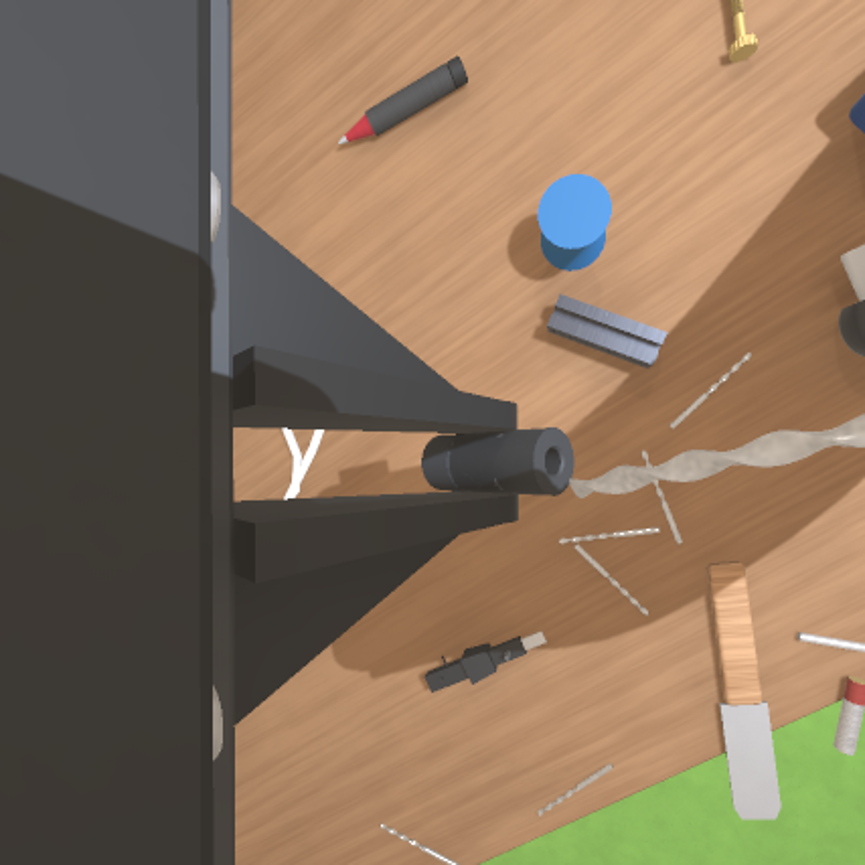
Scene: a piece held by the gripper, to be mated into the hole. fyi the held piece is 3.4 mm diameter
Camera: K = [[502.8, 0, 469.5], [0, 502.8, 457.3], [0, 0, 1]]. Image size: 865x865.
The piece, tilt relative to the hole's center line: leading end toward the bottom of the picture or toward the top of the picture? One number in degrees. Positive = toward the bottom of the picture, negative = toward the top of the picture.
11
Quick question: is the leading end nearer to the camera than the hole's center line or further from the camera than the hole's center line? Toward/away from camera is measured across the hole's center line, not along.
nearer
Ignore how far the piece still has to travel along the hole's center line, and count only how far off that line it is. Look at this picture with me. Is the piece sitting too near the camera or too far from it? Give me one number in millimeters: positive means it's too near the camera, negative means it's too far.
+0.9 mm
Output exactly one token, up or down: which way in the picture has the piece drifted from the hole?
down
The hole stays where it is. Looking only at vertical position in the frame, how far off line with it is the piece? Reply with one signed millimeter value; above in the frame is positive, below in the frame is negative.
-3.6 mm
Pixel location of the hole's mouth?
(554, 461)
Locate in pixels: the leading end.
(576, 488)
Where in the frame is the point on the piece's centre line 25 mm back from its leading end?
(790, 445)
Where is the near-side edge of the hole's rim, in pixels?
(546, 461)
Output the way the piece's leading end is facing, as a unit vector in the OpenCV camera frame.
[-0.69, 0.21, 0.70]
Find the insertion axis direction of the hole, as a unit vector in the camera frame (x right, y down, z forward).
[-0.70, 0.01, 0.71]
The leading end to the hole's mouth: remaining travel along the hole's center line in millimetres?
4.1 mm
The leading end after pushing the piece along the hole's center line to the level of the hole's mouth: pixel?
(550, 487)
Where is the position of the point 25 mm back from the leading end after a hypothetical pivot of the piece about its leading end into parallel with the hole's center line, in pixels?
(797, 496)
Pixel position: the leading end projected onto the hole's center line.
(580, 461)
